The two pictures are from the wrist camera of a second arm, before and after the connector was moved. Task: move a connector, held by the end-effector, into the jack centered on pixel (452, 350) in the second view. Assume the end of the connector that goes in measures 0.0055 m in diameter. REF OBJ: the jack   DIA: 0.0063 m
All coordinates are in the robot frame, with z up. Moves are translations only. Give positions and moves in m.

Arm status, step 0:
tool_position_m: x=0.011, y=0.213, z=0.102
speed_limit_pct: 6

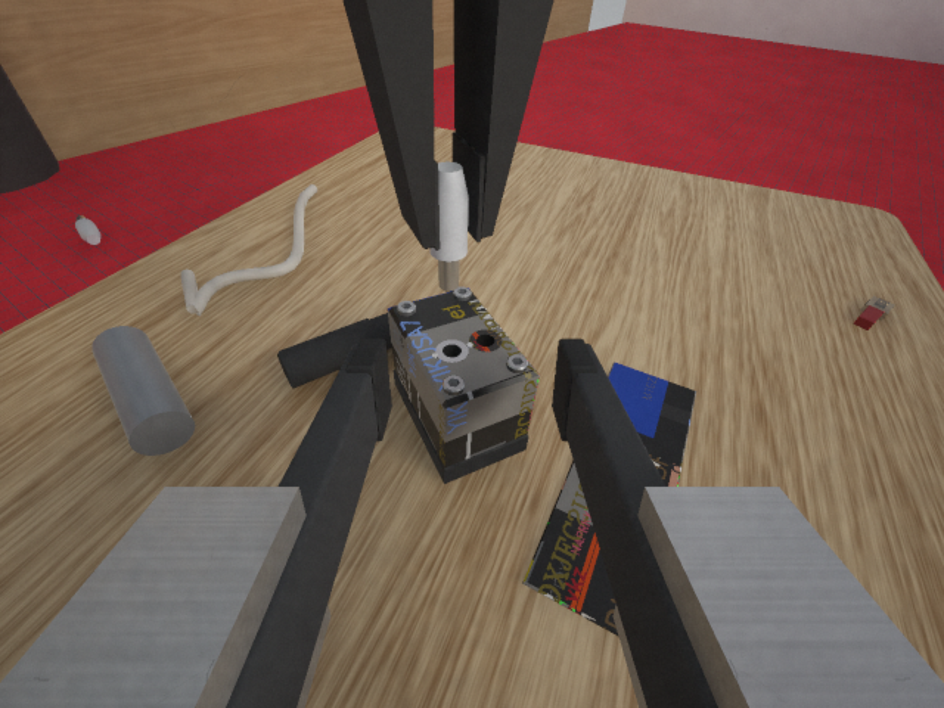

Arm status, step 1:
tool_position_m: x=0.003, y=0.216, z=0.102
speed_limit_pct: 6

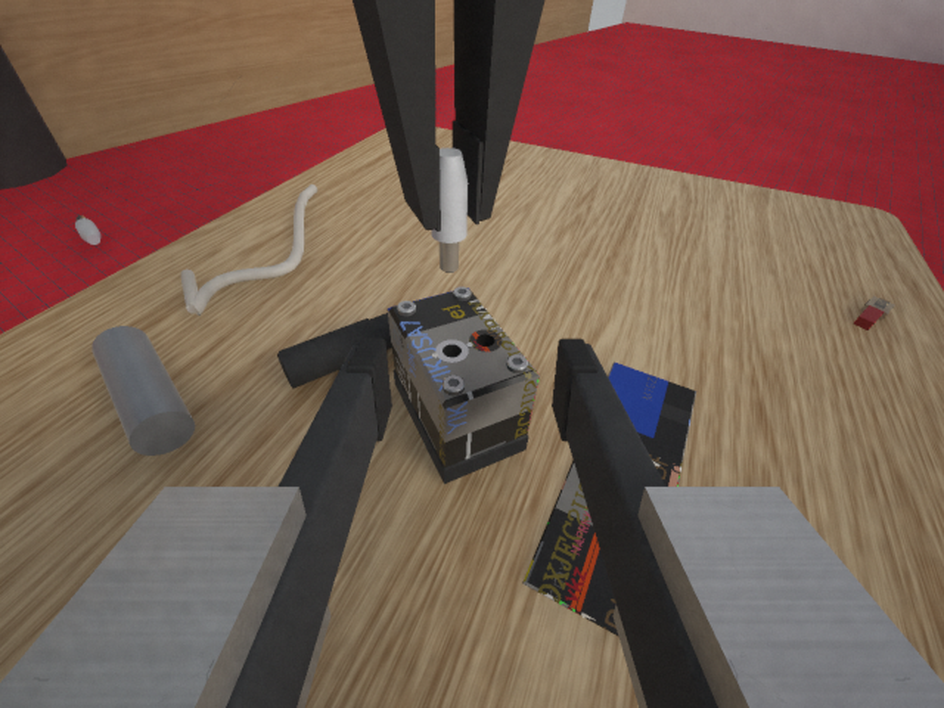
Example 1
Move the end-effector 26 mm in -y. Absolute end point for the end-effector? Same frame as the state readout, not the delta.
x=0.003, y=0.190, z=0.102
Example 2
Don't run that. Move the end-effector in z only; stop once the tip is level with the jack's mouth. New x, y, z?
x=0.003, y=0.216, z=0.072
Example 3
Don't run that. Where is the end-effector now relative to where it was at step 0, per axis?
x=-0.008, y=0.003, z=0.000
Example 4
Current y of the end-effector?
0.216
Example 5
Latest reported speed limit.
6%
